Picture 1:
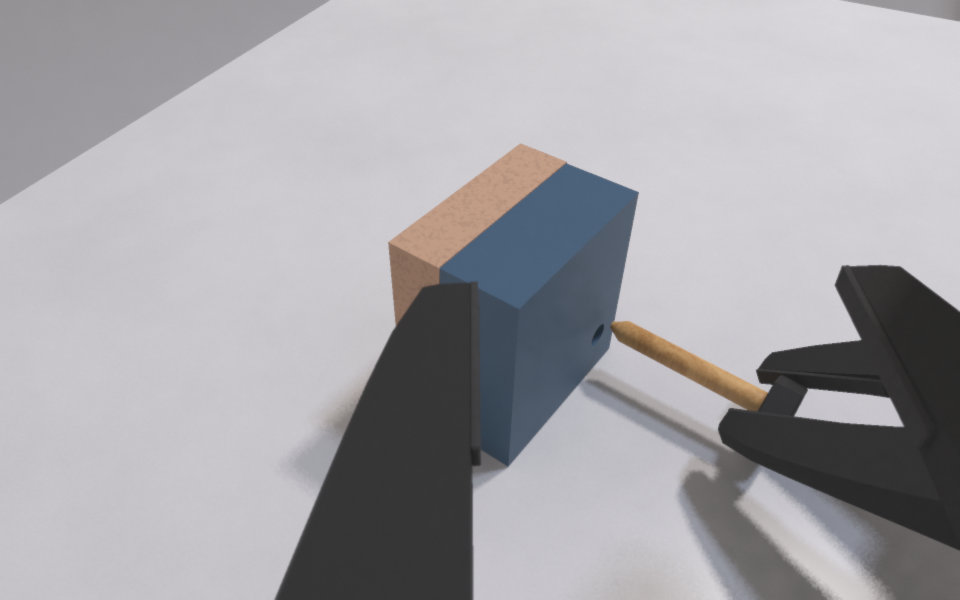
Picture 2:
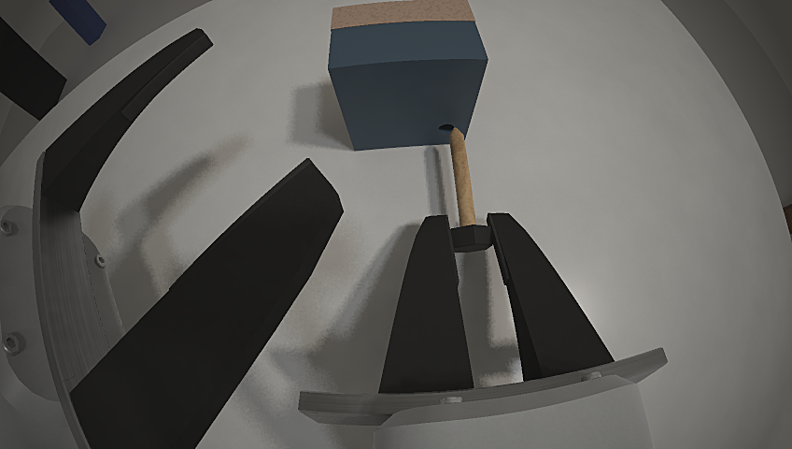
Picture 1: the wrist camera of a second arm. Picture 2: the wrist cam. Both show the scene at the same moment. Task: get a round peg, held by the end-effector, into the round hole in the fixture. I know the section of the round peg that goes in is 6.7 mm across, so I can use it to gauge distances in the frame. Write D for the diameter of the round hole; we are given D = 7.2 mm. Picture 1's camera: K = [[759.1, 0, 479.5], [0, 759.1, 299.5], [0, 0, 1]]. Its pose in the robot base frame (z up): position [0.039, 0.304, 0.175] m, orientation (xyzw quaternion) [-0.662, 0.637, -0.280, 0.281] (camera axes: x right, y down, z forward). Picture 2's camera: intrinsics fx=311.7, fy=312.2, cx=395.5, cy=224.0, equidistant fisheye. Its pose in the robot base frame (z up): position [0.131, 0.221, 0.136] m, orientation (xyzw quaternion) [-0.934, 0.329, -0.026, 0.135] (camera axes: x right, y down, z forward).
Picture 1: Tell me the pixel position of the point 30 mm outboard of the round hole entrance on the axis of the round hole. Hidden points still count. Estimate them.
[692, 382]

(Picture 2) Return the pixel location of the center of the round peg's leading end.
[455, 128]

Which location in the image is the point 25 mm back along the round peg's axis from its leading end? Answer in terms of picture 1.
[689, 365]

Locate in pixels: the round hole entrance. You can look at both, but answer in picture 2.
[446, 128]

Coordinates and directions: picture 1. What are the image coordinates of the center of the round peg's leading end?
[611, 324]

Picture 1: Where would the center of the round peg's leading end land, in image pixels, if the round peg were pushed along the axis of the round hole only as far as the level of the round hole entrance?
[604, 321]

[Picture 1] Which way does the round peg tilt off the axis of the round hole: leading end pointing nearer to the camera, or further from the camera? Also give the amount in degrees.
0.4 degrees nearer

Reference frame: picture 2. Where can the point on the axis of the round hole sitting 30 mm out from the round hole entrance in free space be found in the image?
[455, 188]

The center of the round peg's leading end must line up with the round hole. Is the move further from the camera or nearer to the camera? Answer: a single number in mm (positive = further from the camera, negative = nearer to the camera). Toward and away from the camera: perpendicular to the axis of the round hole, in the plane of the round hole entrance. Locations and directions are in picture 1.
-0.3

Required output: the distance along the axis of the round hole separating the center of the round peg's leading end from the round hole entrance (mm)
2.3

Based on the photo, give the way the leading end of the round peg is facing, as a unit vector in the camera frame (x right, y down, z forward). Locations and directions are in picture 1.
[-0.79, -0.44, 0.42]

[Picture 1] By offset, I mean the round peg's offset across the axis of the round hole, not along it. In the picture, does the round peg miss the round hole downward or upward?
It misses upward in the picture.

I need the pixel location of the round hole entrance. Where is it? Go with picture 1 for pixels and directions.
[597, 334]

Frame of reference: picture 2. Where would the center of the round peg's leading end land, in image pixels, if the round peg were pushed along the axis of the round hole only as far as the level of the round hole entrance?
[454, 124]
